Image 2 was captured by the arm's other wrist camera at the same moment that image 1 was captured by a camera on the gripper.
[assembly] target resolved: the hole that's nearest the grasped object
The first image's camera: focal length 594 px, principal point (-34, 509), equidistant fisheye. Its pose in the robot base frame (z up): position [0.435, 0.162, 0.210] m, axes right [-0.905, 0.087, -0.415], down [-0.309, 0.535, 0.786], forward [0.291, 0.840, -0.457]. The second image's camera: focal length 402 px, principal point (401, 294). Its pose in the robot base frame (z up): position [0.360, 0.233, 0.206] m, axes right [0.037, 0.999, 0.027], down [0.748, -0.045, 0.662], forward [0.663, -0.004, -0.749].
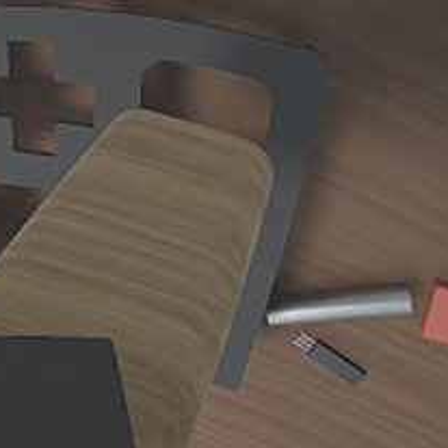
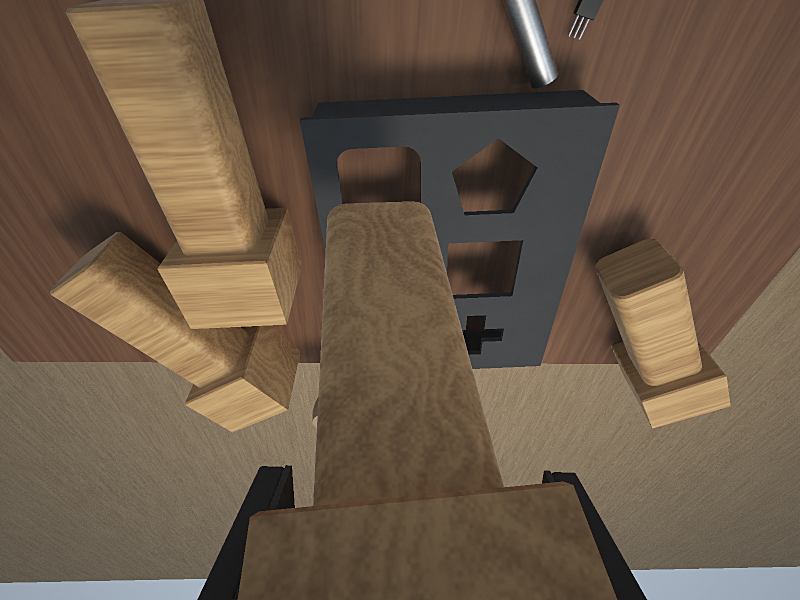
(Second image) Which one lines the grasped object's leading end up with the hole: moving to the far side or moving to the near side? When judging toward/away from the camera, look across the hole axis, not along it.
far side

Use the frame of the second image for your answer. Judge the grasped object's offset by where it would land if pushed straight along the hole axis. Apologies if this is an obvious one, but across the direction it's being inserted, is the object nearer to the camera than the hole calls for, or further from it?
nearer

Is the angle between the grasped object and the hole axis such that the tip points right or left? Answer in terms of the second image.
left

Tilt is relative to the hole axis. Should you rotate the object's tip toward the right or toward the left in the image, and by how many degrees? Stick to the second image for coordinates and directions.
Toward the right, 4.5°

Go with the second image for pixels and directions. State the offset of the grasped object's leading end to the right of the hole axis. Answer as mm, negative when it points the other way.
+0.3

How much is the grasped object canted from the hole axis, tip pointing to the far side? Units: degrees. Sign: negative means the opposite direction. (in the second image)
-3.7

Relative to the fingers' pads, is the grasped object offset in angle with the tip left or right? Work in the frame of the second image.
left

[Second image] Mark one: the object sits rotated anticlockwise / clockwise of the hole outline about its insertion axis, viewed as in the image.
clockwise

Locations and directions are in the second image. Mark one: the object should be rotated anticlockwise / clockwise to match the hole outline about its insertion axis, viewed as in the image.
anticlockwise
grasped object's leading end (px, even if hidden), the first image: (184, 191)
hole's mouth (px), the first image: (202, 126)
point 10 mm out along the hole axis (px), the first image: (198, 137)
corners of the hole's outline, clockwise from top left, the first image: (142, 56), (276, 84), (254, 197), (135, 168)
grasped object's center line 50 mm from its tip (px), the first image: (116, 320)
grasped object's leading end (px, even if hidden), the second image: (379, 243)
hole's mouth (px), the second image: (380, 187)
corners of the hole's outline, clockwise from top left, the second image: (334, 149), (420, 145), (421, 221), (345, 224)
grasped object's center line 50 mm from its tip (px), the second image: (390, 349)
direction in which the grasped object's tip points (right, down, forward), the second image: [-0.10, -0.71, 0.70]
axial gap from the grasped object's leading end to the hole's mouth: 48.0 mm
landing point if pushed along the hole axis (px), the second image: (381, 185)
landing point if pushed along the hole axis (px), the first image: (206, 129)

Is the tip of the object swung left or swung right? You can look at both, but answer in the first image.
It's swung right.

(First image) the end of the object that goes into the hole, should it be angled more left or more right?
left

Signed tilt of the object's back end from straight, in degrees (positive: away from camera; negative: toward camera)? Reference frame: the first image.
+4.8°

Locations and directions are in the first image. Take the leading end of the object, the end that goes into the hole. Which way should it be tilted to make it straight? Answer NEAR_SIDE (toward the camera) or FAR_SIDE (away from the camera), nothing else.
FAR_SIDE
